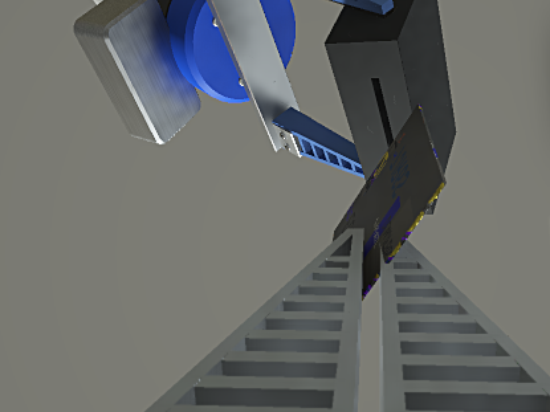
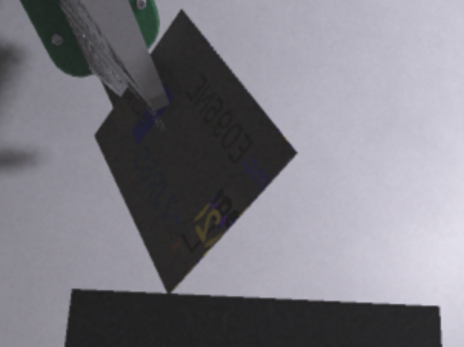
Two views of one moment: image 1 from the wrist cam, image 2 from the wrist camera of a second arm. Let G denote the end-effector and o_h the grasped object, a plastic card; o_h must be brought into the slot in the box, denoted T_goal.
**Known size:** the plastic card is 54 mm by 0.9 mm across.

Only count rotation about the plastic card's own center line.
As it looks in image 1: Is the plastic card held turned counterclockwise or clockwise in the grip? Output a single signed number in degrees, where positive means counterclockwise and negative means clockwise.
-32

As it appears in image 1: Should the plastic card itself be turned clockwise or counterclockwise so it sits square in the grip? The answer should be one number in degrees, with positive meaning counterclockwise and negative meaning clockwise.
32

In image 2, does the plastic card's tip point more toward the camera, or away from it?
Toward
